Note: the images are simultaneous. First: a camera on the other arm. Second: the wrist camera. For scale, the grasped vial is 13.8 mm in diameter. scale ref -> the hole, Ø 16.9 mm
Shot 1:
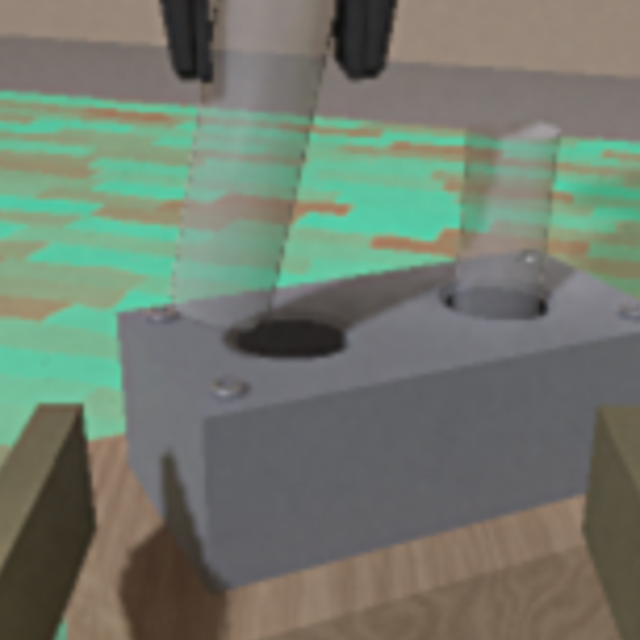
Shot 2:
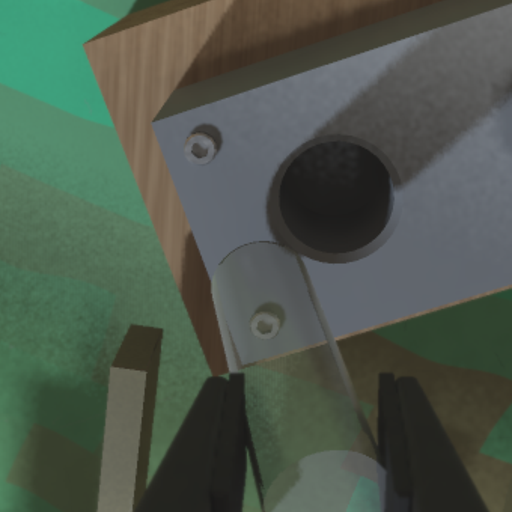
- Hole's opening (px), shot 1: (292, 333)
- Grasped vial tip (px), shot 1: (219, 306)
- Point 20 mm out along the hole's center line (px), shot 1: (292, 202)
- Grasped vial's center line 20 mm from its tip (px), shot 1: (245, 170)
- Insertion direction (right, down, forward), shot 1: [-0.02, 0.88, 0.47]
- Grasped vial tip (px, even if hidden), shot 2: (259, 282)
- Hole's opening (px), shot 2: (336, 200)
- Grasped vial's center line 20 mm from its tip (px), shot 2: (282, 355)
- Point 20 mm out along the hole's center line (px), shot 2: (340, 240)
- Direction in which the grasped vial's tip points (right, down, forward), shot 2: [-0.18, -0.51, 0.84]
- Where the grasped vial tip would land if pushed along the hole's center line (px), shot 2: (261, 263)
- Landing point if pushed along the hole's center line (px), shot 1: (221, 363)
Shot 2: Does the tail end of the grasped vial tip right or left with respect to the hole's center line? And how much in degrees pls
11 degrees right
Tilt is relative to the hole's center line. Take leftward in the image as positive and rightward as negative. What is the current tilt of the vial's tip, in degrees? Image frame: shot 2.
11°
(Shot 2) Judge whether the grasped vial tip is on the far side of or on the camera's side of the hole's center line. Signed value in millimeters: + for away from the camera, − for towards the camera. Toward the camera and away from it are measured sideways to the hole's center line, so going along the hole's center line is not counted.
10
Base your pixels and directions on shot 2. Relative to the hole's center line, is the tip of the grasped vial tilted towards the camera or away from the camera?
Towards
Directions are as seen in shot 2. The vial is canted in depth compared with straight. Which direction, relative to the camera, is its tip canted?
Toward the camera
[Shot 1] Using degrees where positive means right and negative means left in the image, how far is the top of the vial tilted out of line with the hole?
11°
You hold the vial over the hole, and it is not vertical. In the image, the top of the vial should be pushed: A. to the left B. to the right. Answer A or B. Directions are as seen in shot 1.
A
